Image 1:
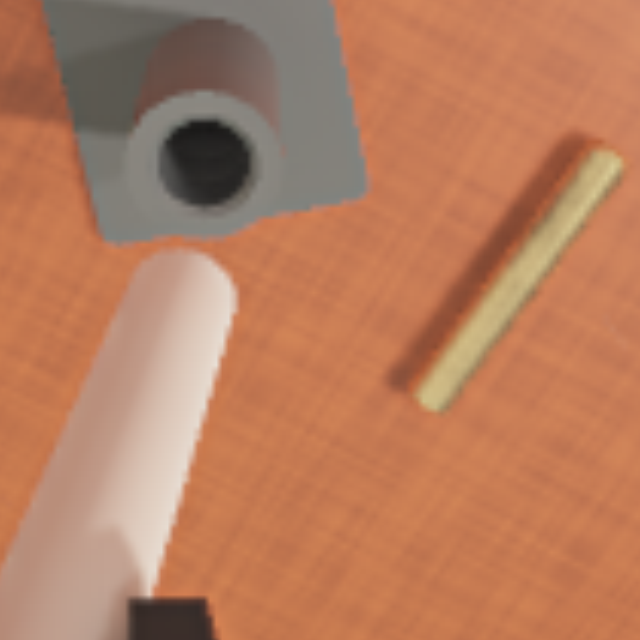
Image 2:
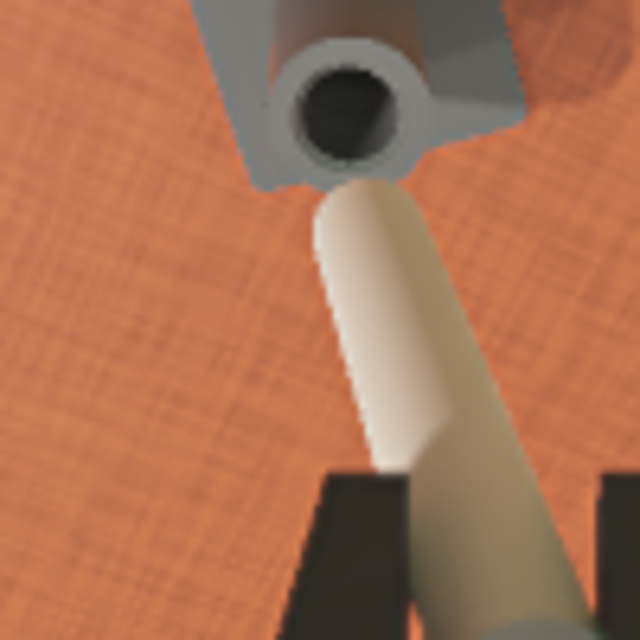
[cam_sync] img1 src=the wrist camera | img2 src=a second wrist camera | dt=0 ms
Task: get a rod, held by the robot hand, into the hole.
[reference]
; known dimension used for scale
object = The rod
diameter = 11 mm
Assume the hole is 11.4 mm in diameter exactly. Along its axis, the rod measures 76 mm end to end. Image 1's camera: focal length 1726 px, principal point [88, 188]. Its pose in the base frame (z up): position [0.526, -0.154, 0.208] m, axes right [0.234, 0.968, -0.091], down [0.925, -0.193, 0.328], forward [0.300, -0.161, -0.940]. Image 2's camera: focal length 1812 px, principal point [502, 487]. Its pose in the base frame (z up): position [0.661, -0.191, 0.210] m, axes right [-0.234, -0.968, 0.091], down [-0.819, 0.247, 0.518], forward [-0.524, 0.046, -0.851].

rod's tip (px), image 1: [181, 298]
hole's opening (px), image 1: [203, 166]
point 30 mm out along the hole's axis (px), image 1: [195, 255]
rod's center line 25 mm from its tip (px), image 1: [140, 410]
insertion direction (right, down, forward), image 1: [0.09, -0.33, 0.94]
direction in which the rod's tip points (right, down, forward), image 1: [0.19, -0.34, 0.92]
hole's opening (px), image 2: [350, 118]
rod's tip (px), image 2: [368, 231]
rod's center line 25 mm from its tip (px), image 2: [407, 340]
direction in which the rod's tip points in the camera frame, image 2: [-0.19, -0.49, 0.85]
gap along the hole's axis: 37.3 mm
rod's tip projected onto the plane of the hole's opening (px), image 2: [359, 102]
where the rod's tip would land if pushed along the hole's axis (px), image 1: [193, 181]
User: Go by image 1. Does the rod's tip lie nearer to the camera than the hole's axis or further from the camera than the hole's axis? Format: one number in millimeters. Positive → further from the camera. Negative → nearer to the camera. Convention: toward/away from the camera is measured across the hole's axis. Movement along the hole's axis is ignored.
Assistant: +2.0
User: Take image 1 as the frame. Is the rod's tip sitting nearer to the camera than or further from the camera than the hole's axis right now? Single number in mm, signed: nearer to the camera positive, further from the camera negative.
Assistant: -2.0
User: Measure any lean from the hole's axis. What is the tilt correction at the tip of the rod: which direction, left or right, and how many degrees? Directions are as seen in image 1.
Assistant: Left, 6°
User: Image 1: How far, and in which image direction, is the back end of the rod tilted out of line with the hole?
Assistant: 6° to the left
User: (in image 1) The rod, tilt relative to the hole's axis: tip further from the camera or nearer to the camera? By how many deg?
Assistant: 1 degree nearer
